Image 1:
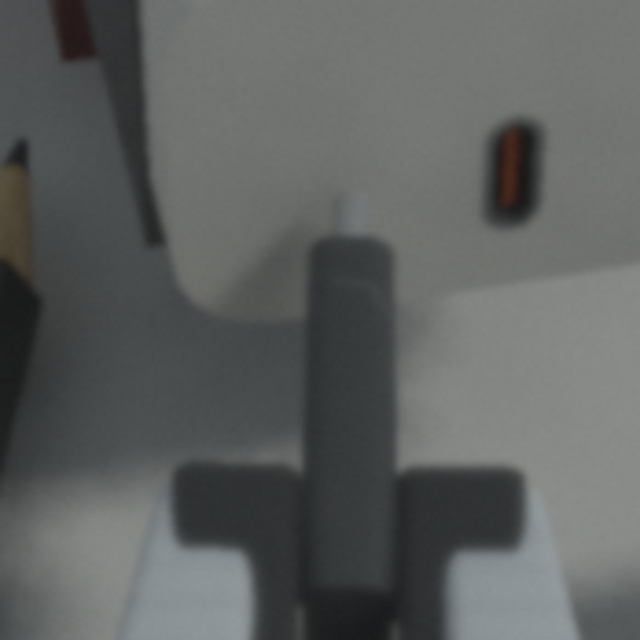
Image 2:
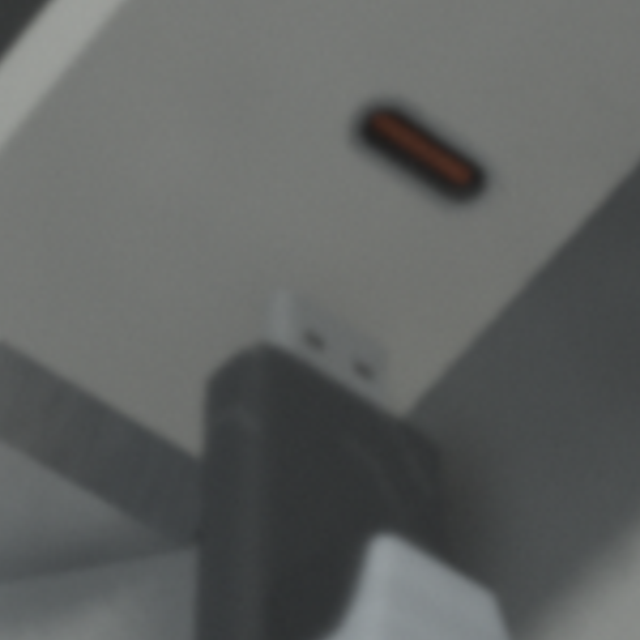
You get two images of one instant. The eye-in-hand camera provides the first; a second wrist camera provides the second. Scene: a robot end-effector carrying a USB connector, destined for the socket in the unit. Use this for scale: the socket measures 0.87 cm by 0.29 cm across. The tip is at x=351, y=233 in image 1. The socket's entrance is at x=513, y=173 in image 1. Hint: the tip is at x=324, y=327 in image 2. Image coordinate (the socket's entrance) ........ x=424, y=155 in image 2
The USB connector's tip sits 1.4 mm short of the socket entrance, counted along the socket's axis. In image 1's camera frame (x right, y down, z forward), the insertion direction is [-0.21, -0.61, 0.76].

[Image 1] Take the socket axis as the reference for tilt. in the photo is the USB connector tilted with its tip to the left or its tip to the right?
right
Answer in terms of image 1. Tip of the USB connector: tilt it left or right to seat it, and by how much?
Left by 13°
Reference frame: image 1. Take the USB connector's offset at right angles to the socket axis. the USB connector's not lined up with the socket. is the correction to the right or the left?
to the right
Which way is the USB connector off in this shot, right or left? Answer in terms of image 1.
It's off to the left.
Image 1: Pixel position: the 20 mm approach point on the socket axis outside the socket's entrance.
x=603, y=387
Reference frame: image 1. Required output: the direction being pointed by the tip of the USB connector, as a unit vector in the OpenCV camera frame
[0.02, -0.64, 0.77]
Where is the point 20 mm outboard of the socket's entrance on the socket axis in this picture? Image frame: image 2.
x=489, y=350
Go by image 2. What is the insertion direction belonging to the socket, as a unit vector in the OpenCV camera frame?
[-0.12, -0.48, 0.87]
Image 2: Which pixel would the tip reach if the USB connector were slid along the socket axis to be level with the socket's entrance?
x=321, y=314
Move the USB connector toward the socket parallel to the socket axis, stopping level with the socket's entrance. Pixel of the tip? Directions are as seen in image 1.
x=346, y=219
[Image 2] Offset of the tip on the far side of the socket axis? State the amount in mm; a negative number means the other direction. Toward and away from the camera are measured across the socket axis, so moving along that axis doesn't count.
8.2
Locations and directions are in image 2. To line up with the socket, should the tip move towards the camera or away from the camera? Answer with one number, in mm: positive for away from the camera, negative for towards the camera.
-8.2
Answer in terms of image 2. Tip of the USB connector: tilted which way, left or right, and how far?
10° to the right
